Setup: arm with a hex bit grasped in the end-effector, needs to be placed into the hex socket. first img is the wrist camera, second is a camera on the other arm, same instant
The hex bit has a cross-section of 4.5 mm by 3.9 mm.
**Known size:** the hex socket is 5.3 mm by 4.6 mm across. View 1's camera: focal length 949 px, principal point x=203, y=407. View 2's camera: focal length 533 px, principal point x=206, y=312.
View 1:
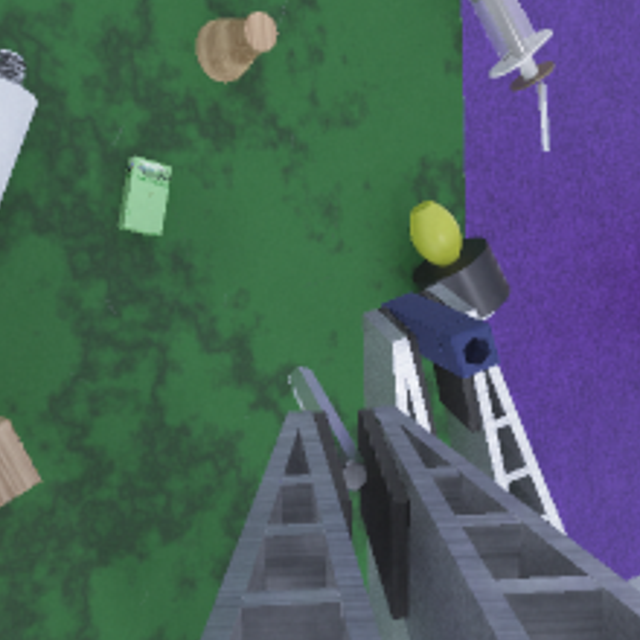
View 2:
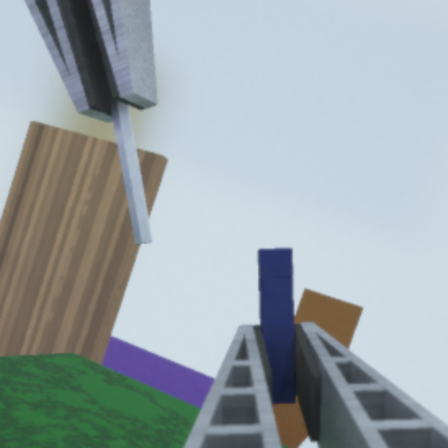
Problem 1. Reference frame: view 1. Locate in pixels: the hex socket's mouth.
x=476, y=351

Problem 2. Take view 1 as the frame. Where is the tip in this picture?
x=300, y=378

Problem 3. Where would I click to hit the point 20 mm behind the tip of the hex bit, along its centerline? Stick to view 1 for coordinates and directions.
x=323, y=421

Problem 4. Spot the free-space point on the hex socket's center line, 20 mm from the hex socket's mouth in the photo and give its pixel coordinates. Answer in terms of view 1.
x=535, y=379

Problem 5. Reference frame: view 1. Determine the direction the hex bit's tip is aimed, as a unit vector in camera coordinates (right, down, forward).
[-0.07, -0.34, 0.94]

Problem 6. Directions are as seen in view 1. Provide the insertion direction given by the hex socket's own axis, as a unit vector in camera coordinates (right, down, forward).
[-0.17, -0.27, 0.95]

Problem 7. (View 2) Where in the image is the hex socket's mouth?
x=274, y=248

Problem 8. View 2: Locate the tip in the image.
x=144, y=243

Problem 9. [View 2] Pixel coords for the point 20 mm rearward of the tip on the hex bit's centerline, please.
x=129, y=160

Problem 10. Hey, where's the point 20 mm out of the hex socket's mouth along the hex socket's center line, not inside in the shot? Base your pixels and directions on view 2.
x=272, y=158

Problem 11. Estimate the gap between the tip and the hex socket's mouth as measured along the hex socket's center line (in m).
0.002

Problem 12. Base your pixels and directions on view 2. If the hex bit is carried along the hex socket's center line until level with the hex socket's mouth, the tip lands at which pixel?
x=144, y=253

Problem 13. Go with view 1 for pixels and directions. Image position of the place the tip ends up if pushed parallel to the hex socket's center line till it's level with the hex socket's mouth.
x=296, y=374

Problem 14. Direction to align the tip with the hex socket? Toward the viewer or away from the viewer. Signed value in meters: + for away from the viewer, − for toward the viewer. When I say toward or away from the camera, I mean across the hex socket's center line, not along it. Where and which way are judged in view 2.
-0.009

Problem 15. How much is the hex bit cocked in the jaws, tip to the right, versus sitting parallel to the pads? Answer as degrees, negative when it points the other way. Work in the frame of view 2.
-5

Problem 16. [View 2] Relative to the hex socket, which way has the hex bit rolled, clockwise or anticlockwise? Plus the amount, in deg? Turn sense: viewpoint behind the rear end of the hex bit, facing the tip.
Unclear from this view: somewhere between 13° clockwise and 15° anticlockwise. I'd look again from closer, or from another side.

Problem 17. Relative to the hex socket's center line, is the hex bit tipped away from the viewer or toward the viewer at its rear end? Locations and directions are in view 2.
Toward

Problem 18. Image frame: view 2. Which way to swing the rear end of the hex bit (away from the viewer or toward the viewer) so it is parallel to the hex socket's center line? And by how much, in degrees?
2° away

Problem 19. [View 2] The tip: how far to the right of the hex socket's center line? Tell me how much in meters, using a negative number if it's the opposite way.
-0.031

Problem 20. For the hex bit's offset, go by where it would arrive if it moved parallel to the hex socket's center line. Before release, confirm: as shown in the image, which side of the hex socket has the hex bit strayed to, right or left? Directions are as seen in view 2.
Left
